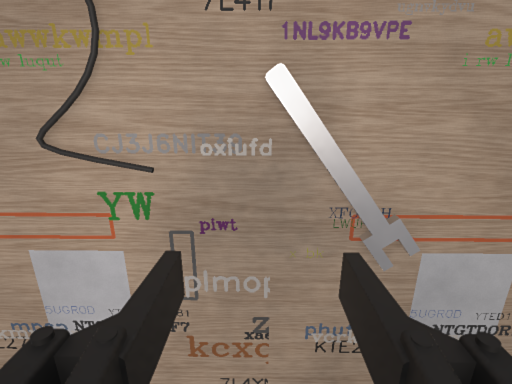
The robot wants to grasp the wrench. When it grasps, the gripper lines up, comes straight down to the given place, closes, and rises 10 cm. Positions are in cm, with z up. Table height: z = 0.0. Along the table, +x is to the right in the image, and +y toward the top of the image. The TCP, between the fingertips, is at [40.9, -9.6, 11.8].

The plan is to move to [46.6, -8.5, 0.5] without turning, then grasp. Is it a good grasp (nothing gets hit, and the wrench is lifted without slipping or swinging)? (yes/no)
yes

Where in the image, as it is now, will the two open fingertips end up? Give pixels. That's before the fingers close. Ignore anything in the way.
[294, 176] and [375, 176]

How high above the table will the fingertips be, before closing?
0.5 cm
